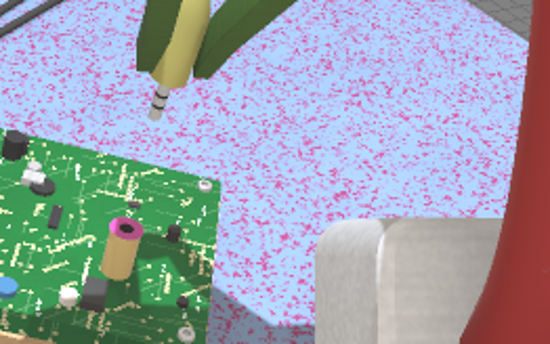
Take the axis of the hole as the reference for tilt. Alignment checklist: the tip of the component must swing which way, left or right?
right

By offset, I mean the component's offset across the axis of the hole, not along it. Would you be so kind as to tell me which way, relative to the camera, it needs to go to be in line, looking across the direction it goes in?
Toward the camera

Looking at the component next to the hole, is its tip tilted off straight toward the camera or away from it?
Its tip is tilted off away from the camera.
